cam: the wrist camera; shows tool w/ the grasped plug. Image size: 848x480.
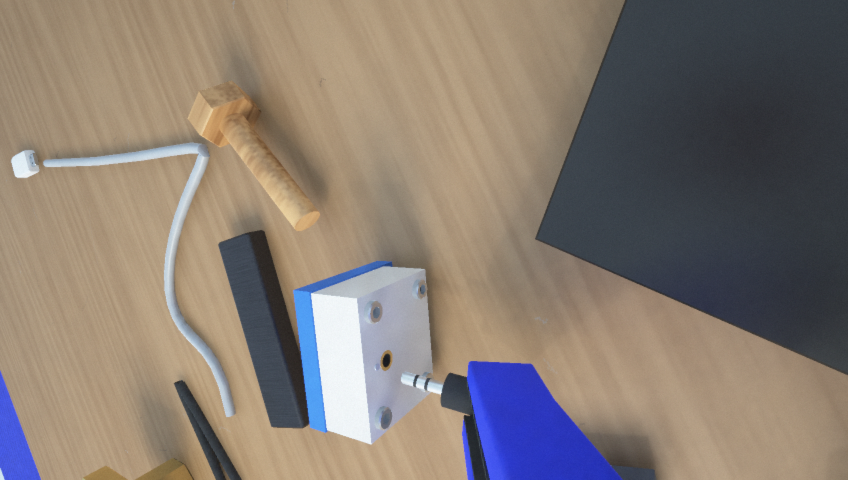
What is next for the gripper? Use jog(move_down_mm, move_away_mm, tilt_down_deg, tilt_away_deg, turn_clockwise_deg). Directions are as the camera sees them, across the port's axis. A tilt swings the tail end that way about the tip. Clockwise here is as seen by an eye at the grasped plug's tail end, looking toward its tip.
jog(-3.7, -2.5, -3, -11, 0)

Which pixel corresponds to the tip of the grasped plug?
(402, 377)

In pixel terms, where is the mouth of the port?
(386, 360)

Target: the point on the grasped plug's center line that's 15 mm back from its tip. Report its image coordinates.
(450, 390)

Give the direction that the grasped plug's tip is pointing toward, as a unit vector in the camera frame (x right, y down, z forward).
[-0.91, -0.15, 0.38]

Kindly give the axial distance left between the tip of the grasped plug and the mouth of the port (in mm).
5.2 mm

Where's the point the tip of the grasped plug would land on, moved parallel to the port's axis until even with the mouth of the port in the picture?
(388, 373)
